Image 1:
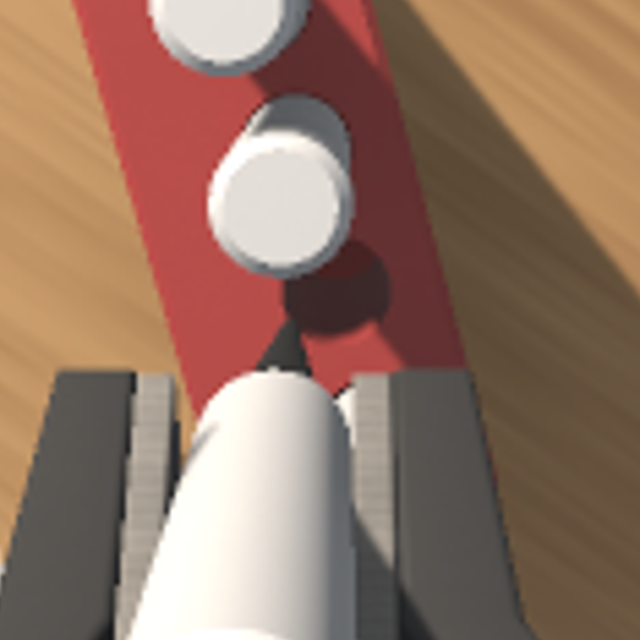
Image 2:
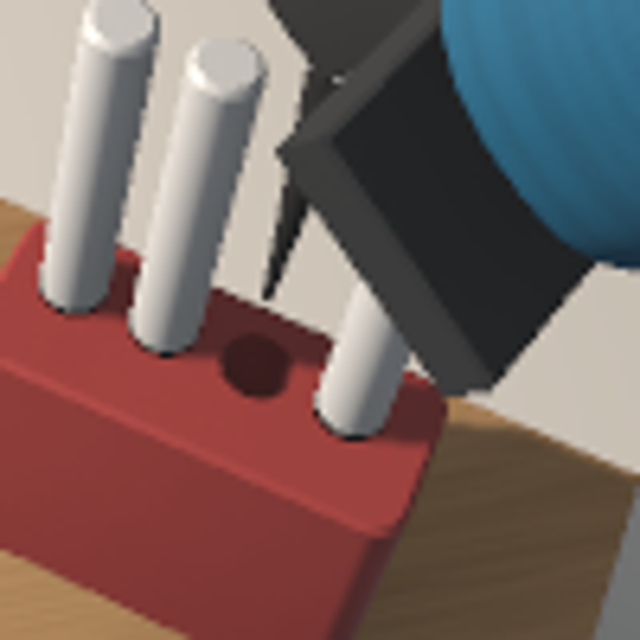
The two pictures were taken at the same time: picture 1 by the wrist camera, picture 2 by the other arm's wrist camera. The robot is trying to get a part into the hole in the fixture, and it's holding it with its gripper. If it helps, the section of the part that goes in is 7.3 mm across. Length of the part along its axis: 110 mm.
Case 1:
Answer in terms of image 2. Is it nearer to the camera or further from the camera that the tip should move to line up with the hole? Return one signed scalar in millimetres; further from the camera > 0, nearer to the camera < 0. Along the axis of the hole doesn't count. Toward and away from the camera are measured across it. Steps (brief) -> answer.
Tip at (267, 296), hole at (256, 366)
Gap along the axis ≈ 22.4 mm
Pushed straight in, it lands at (240, 384)
Its miss has a component of 22.1 px nearer to the camera
Scale that way ≈ 5.98 px/mm
Offset = 22.1 / 5.98 = 3.7 mm
Answer: 3.7
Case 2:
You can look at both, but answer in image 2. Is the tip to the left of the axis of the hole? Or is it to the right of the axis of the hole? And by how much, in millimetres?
Left, 1.3 mm
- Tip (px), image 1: (290, 327)
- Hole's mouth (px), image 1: (336, 291)
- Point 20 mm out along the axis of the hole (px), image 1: (335, 321)
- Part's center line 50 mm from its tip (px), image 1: (274, 442)
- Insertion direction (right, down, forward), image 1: [0.00, -0.22, 0.97]
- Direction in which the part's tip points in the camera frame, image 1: [0.00, -0.22, 0.97]
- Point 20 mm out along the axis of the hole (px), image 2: (280, 288)
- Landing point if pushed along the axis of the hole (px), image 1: (295, 292)
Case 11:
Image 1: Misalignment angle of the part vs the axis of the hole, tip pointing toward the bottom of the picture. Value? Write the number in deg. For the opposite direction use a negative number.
0
